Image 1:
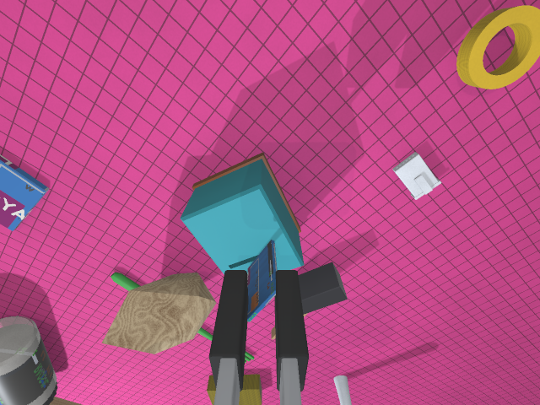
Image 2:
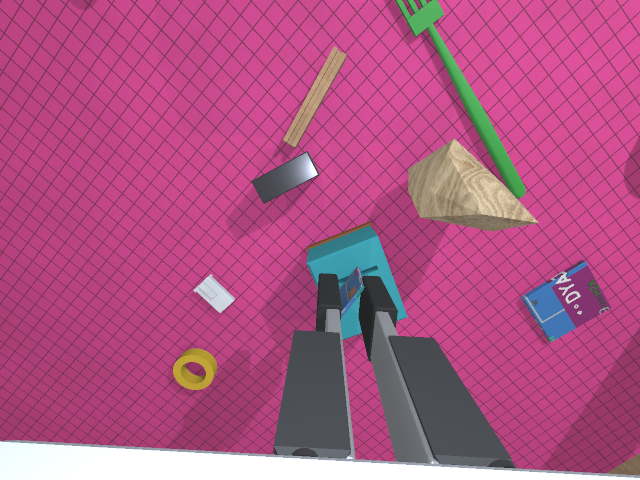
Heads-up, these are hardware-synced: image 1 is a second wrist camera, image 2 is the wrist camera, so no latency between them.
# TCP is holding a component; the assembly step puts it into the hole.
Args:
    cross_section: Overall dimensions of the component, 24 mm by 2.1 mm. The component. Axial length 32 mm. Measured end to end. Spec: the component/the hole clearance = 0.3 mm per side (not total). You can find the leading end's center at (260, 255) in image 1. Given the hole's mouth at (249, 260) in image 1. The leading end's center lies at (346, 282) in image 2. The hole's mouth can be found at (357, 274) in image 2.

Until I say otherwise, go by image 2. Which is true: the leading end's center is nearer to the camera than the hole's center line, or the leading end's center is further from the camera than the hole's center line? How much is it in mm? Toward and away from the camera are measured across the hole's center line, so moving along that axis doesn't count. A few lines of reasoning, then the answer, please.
Image 2: leading end at (346, 282), hole at (357, 274)
Image 1: leading end at (260, 255), hole at (249, 260)
Let g be the gap along the axis, d the offset away from image 2's camera, and s the offset to the right in image 2
s ≈ -7.5 mm
In image 2 it looks 2.7 mm out along the axis: 0.35 g + 0.93 d + 0.05 s = 2.7
In image 1 it looks -3.1 mm out along the axis: 0.68 g - 0.67 d + 0.29 s = -3.1
Solving: g = 1.4 mm, d = 2.8 mm
So: further, 2.8 mm
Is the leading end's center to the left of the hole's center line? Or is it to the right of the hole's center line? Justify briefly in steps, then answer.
Leading end at (346, 282), hole at (357, 274)
Gap along the axis ≈ 1.4 mm
Pushed straight in, it lands at (346, 282)
Its miss has a component of 12.8 px to the left
Scale that way ≈ 1.7 px/mm
Offset = 12.8 / 1.7 = 7.5 mm
So: left
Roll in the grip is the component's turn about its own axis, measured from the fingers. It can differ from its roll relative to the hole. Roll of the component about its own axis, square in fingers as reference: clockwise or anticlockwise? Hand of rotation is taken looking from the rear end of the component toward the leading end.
clockwise
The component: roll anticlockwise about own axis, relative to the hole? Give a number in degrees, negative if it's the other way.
33
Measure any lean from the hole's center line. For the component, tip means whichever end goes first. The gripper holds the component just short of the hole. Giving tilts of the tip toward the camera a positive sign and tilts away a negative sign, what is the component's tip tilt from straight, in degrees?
-2°
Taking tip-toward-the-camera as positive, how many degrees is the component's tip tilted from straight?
-2 degrees
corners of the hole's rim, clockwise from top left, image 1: (228, 265), (268, 251), (270, 254), (230, 268)
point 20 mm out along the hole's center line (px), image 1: (246, 289)
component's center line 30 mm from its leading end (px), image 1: (261, 303)
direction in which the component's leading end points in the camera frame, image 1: [-0.04, -0.57, 0.82]
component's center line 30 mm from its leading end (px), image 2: (349, 303)
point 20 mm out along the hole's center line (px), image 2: (361, 287)
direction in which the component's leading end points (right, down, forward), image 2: [0.05, -0.24, 0.97]
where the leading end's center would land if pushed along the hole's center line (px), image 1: (260, 253)
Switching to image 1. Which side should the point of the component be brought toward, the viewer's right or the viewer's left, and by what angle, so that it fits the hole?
The viewer's right, 2°
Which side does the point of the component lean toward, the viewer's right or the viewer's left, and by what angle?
The viewer's left, 2°
